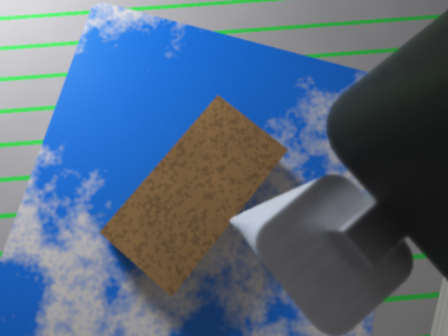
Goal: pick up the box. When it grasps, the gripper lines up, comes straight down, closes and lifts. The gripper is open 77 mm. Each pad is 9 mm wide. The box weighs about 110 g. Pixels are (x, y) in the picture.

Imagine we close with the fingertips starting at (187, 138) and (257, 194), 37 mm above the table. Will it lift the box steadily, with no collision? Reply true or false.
false
